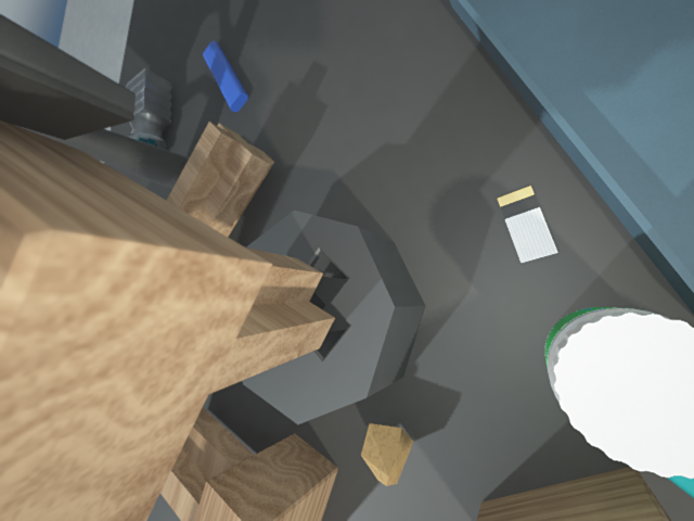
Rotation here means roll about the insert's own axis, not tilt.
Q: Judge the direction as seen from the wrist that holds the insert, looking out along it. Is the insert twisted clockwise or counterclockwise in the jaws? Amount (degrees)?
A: clockwise, 26°
